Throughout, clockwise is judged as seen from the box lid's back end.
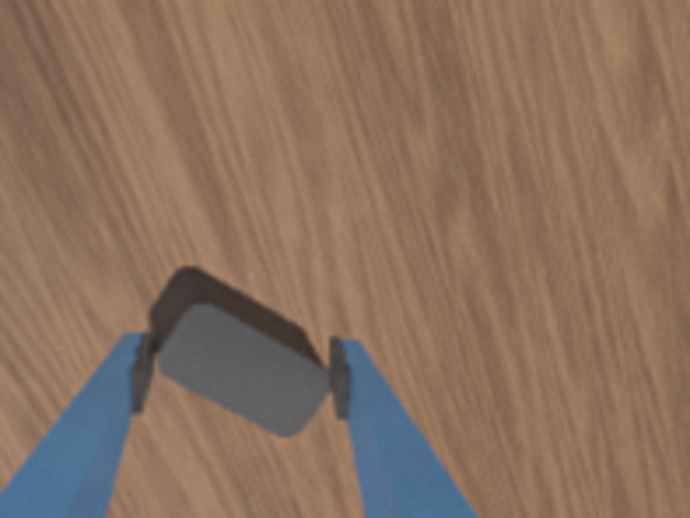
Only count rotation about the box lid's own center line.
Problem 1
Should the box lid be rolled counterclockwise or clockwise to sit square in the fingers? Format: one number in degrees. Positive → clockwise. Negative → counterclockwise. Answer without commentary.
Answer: -31
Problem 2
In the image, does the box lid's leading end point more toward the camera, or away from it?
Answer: away
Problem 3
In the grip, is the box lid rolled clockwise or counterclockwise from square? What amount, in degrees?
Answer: clockwise, 31°
